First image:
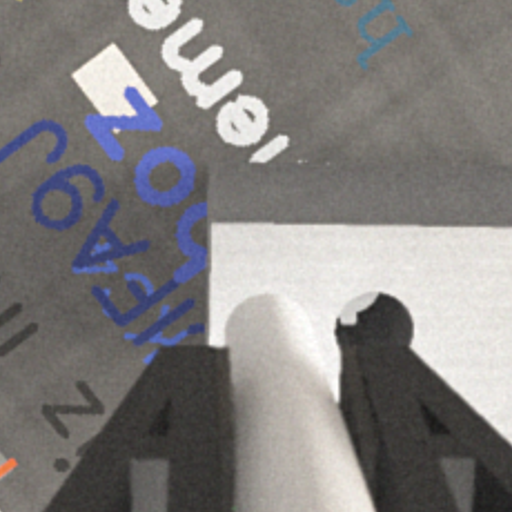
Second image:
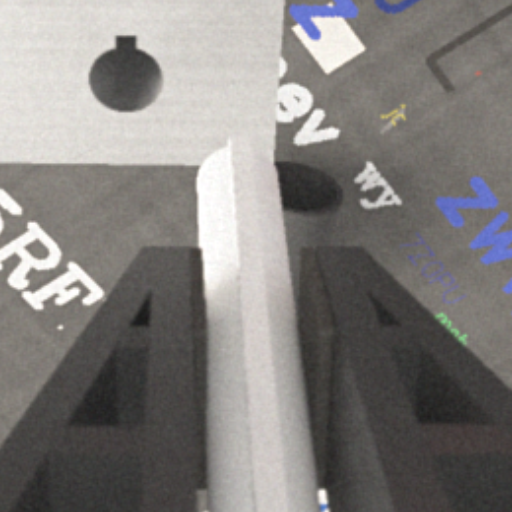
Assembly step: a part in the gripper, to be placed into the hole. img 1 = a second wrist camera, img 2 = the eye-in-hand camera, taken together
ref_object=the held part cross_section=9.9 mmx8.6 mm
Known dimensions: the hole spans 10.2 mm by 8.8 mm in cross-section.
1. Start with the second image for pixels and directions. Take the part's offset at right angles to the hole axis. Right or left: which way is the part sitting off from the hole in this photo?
right

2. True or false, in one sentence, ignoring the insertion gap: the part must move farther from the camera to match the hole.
False, it must not move farther from the camera.

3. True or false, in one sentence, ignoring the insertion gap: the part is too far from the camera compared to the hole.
True, it is too far from the camera.
